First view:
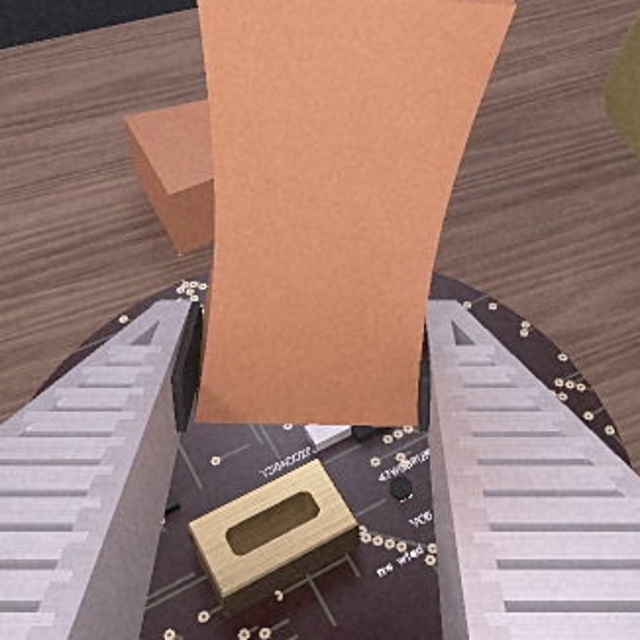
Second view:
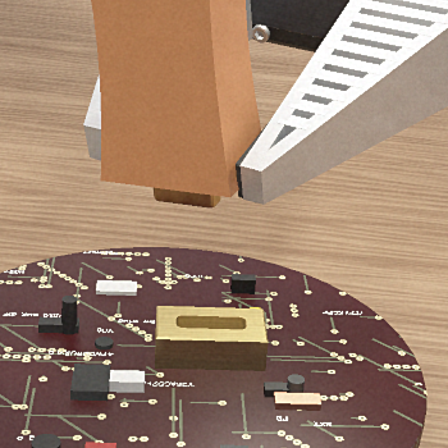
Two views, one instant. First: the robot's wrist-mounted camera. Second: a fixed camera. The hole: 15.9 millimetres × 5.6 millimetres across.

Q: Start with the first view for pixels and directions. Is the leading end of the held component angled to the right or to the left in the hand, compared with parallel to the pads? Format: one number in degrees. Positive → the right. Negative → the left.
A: -6
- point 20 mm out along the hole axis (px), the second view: (216,243)
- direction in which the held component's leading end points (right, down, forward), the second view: [0.05, 0.90, 0.42]
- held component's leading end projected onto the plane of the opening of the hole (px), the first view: (309,503)
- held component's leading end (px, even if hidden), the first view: (302,400)
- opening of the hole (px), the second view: (211,322)

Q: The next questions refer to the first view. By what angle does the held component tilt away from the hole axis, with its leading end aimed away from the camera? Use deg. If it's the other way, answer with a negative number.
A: -3

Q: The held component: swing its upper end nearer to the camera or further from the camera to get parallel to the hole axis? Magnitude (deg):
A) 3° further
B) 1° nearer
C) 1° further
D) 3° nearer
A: D
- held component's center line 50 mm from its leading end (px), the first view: (333,124)

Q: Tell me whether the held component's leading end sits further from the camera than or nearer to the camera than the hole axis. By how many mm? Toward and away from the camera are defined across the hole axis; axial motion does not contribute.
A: further, 2.5 mm

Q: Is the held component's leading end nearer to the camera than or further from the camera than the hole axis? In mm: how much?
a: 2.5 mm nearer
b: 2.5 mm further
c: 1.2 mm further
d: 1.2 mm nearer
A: b
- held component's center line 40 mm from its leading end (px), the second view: (171,20)

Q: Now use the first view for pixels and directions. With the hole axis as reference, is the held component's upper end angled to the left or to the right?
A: right
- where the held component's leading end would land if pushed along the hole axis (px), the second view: (181,321)
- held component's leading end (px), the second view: (187,200)
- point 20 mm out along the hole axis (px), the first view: (264,457)

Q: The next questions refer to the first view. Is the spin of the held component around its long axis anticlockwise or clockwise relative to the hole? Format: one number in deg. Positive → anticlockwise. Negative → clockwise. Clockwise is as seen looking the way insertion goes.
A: -27

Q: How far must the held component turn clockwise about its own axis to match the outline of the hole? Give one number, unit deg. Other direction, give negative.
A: -27

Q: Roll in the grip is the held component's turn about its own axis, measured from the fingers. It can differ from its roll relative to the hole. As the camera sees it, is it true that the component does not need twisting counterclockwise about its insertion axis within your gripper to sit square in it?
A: Yes

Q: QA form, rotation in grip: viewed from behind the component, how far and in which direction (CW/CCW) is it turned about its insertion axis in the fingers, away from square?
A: 3° CCW
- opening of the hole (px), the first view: (272,522)

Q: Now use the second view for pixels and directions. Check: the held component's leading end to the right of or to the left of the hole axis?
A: left

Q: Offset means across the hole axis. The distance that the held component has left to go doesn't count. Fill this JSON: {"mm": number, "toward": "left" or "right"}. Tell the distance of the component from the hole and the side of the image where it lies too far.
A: {"mm": 6.9, "toward": "left"}
